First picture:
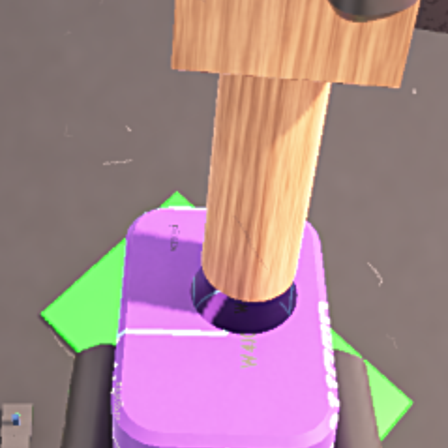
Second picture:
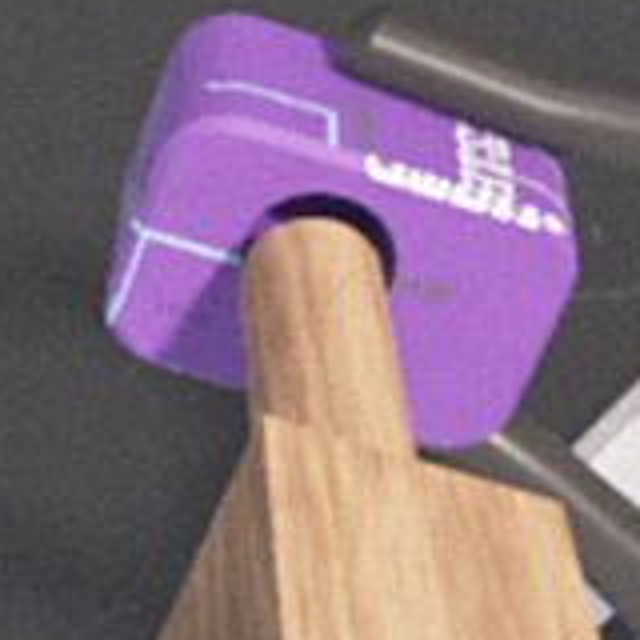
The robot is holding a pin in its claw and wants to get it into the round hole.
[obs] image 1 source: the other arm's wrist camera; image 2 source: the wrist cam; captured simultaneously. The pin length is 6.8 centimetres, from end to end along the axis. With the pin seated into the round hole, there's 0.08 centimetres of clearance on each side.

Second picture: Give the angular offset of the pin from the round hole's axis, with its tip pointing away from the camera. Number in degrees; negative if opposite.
+1
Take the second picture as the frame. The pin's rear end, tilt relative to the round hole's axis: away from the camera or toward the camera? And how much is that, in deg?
toward, 1°
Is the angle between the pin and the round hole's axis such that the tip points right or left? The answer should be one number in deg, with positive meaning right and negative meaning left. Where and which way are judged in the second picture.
-5
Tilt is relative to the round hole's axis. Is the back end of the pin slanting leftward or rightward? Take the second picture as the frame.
It slants rightward.
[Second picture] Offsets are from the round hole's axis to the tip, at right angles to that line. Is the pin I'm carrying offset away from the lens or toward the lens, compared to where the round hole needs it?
It's offset toward the lens.
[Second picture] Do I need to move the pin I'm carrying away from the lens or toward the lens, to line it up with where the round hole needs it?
I need to move it away from the lens.
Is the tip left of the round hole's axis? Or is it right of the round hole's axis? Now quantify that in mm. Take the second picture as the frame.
left, 0.7 mm
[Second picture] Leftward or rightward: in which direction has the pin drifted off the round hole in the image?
Leftward
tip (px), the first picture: [248, 262]
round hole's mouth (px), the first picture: [243, 292]
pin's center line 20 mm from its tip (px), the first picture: [265, 145]
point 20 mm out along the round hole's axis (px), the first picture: [251, 170]
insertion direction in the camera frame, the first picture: [-0.01, 0.83, 0.55]
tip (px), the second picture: [310, 281]
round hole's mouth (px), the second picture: [318, 260]
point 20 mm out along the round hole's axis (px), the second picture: [317, 399]
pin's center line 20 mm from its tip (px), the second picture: [329, 420]
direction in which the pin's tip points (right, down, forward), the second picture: [-0.04, -0.41, 0.91]
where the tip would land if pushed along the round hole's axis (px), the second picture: [310, 253]
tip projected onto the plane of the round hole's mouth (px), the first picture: [247, 286]
